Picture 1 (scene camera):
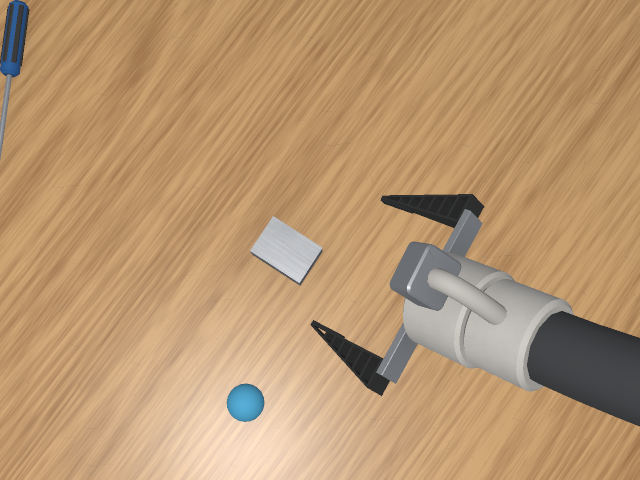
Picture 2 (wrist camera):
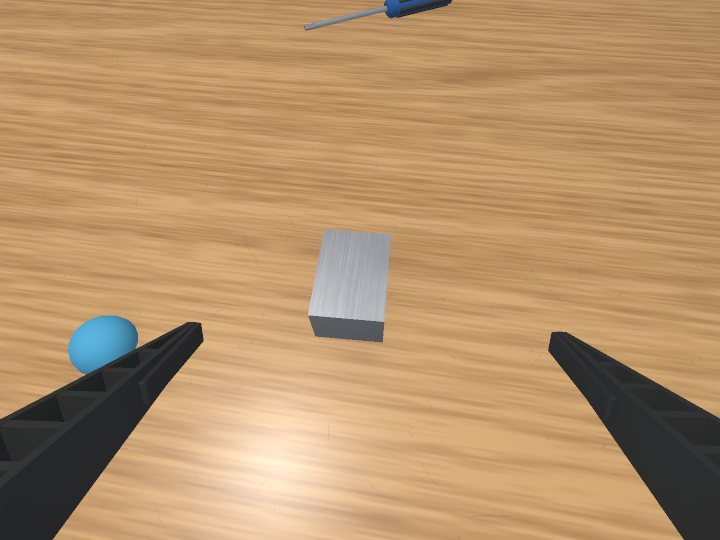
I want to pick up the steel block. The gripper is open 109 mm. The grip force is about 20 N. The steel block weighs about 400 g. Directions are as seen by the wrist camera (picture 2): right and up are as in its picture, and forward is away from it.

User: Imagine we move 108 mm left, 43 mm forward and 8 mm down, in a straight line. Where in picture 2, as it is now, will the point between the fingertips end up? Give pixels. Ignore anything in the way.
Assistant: (116, 337)

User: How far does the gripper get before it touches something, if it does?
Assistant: All the way
